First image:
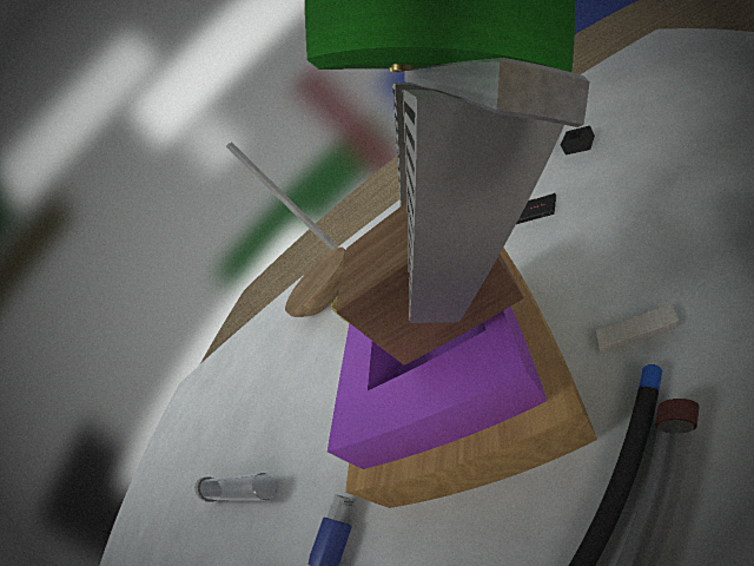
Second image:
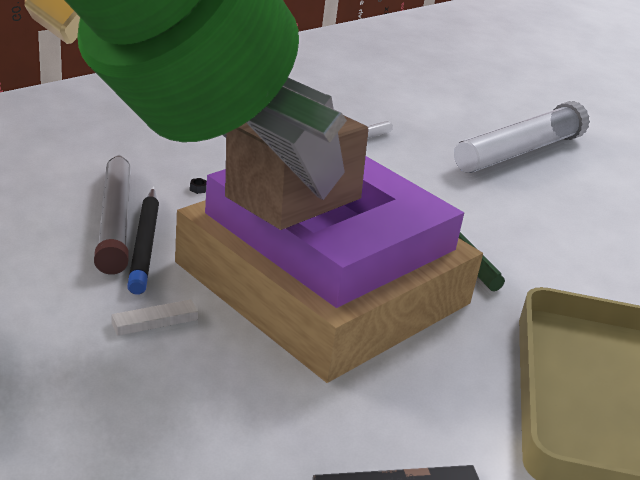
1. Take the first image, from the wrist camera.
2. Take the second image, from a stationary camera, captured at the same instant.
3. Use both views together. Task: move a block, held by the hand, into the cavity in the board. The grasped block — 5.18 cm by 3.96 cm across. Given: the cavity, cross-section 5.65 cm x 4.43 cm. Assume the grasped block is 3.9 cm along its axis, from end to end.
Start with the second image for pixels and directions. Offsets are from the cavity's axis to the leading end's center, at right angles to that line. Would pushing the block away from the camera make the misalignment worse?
No

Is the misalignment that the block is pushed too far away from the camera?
No

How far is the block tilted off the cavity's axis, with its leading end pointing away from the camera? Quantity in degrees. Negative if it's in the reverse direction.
-2

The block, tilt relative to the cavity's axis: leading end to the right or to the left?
right

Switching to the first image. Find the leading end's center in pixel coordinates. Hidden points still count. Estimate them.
[453, 300]

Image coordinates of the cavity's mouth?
[419, 326]

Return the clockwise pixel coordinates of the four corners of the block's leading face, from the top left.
[402, 301], [492, 243], [521, 299], [407, 363]

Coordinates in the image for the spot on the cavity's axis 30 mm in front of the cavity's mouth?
[373, 281]

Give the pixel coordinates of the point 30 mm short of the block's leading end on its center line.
[408, 251]

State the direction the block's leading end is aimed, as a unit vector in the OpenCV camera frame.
[0.66, 0.61, 0.45]

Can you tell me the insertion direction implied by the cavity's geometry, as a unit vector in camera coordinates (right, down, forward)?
[0.65, 0.64, 0.40]

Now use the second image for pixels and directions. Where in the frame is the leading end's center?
[293, 198]

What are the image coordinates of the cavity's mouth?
[324, 195]

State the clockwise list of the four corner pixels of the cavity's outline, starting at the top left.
[251, 191], [334, 162], [395, 199], [313, 232]

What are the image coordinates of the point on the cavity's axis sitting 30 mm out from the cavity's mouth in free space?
[332, 140]

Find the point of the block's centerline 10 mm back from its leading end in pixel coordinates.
[294, 180]

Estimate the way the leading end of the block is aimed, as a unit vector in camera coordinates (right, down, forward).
[-0.07, 0.86, 0.50]

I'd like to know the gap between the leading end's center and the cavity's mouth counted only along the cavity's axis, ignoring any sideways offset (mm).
3 mm

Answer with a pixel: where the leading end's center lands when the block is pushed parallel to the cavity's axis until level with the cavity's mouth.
[292, 205]

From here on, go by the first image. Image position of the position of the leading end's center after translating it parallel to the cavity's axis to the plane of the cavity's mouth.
[457, 305]
